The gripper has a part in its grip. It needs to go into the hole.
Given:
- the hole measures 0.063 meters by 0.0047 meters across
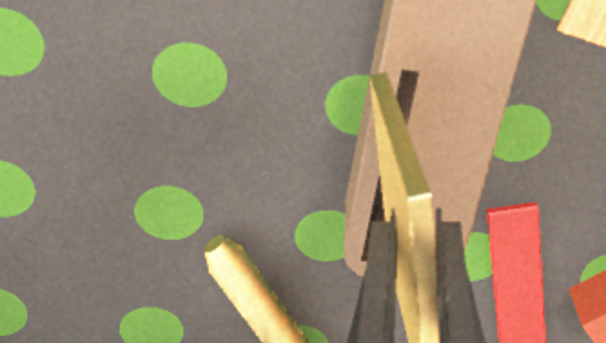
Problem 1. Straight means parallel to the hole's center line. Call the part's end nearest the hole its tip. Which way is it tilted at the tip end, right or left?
left
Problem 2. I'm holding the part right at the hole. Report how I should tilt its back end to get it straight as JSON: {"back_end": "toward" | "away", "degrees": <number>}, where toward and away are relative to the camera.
{"back_end": "toward", "degrees": 2}
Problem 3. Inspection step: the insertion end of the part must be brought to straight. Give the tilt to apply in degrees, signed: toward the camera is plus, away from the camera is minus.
-2°
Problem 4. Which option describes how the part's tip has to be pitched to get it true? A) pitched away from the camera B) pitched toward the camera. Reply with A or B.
A
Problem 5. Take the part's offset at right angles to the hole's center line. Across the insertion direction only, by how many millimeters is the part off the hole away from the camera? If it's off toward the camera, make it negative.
-3.4 mm
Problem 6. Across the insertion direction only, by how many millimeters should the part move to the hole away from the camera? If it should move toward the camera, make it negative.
+3.4 mm
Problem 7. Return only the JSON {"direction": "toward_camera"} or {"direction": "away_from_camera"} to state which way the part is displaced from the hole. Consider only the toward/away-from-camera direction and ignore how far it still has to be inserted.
{"direction": "toward_camera"}
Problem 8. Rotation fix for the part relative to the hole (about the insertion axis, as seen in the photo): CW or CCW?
CW
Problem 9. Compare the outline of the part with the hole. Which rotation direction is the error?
Counterclockwise
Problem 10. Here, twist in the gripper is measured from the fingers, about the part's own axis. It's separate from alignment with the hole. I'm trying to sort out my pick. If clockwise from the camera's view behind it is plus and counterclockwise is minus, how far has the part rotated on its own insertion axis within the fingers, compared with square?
-4°
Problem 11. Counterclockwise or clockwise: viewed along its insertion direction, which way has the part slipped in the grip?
It has slipped counterclockwise in the grip.
